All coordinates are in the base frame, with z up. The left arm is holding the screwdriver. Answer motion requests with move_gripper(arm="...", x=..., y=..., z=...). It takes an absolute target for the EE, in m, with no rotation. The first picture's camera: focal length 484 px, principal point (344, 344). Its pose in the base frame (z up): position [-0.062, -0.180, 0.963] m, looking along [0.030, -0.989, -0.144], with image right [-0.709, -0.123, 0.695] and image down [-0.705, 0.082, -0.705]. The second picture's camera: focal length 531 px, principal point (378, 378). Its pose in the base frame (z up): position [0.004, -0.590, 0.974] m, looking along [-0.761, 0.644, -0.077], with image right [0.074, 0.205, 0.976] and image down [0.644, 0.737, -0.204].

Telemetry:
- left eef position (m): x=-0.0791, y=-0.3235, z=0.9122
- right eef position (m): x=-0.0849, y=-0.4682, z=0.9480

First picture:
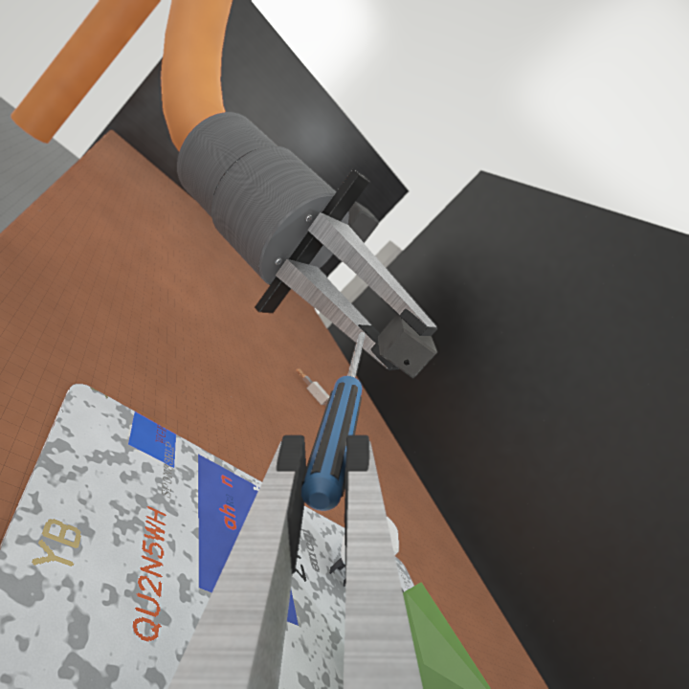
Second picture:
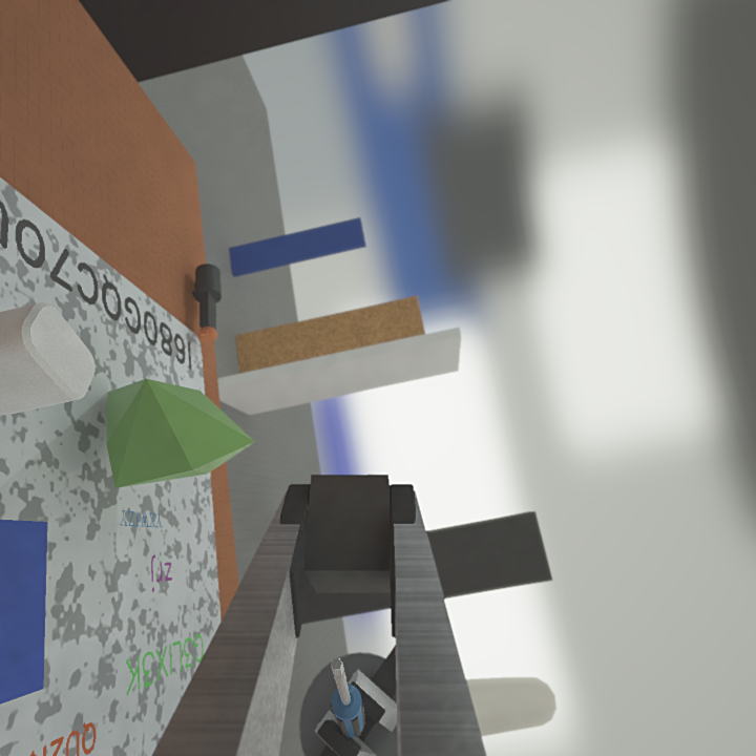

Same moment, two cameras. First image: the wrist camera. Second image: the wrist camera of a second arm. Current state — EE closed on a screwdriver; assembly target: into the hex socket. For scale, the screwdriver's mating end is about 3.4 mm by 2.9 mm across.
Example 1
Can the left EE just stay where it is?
move_gripper(arm="left", x=-0.0791, y=-0.3235, z=0.9122)
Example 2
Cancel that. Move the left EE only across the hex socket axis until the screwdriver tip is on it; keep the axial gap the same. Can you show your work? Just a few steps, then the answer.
Now at x=-0.0791, y=-0.3235, z=0.9122
Move by x=-0.0304, y=-0.0087, z=0.0043
x: -0.0791 - 0.0304 = -0.1095
y: -0.3235 - 0.0087 = -0.3322
z: 0.9122 + 0.0043 = 0.9165
So: move_gripper(arm="left", x=-0.1095, y=-0.3322, z=0.9165)
